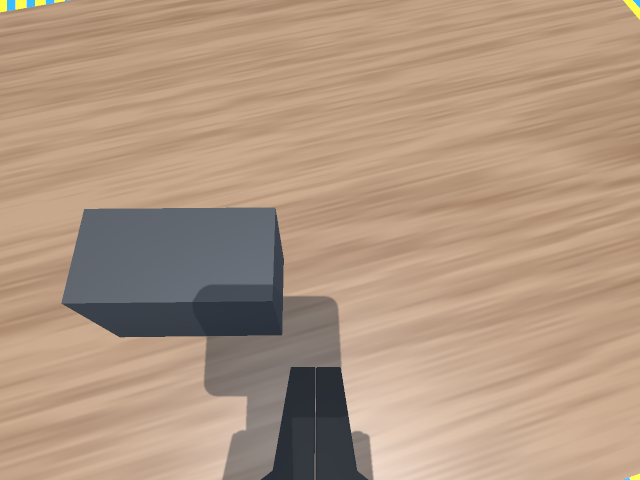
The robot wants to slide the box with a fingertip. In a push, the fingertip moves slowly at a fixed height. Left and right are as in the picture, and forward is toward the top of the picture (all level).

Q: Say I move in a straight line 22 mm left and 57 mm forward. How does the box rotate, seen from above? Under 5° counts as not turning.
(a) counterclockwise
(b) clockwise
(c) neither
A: a

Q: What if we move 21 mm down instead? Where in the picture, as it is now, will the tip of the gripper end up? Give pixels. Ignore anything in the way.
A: [315, 392]

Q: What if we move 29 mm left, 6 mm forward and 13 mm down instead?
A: [234, 371]
